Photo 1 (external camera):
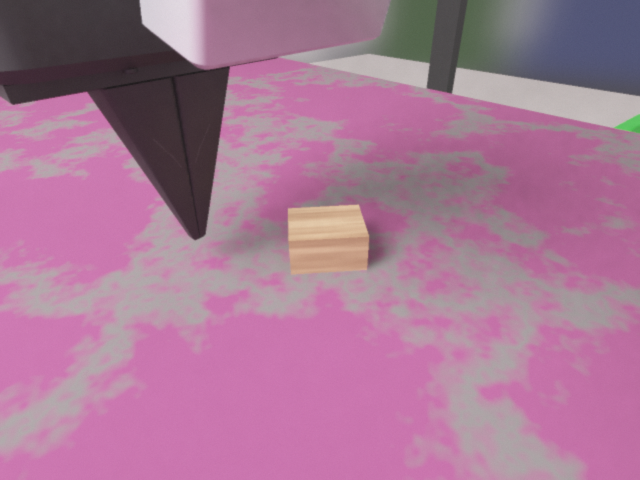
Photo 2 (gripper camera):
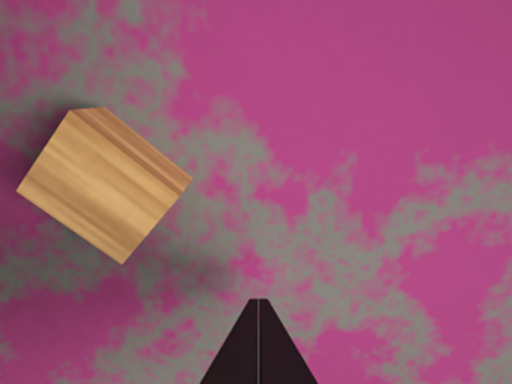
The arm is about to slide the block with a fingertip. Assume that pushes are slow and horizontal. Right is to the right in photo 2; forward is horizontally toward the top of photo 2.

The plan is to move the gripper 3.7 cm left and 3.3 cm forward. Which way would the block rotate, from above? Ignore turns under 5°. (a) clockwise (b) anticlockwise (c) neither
c
